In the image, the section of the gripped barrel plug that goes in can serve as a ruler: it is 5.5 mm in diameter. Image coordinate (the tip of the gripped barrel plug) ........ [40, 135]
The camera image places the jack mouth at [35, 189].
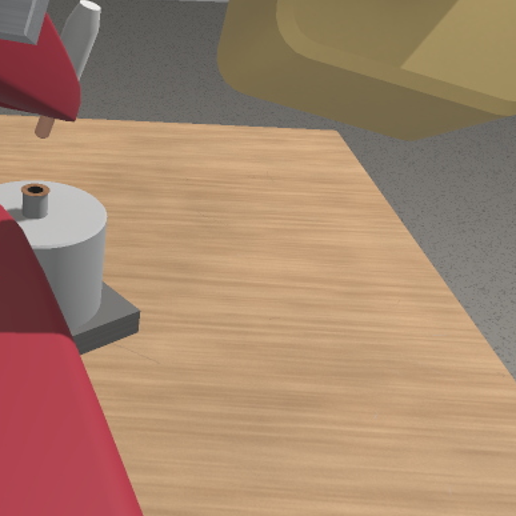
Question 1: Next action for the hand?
Tilt the gripped barrel plug's back end 17° left and 7° away from the camera, pivoting on its lower end. Shift the gripped barrel plug 1.4 mm left and 2.6 mm toward the camera. Then guide it straight in.
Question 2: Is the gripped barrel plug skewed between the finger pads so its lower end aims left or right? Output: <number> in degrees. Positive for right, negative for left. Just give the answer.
-18
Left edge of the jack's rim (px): [27, 189]
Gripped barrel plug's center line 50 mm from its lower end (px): [89, 7]
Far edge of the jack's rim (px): [35, 186]
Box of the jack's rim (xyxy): [27, 186, 43, 193]
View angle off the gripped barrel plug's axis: 62°
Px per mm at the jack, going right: 2.7
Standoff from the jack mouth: 20.5 mm
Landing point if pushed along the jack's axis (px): [39, 186]
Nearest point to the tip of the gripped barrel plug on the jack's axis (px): [36, 138]
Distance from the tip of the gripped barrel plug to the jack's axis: 3.0 mm
